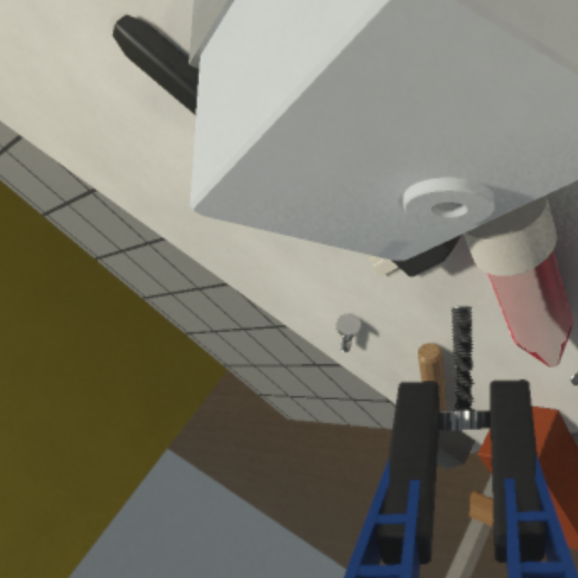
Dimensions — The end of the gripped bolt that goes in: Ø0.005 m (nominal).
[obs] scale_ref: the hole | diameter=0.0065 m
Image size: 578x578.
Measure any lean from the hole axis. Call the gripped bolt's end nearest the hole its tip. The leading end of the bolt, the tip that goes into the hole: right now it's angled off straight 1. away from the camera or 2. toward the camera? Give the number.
2

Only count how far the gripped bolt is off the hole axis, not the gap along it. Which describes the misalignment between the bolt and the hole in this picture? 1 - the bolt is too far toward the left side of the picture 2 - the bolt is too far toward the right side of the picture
2

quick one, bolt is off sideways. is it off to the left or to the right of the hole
to the right
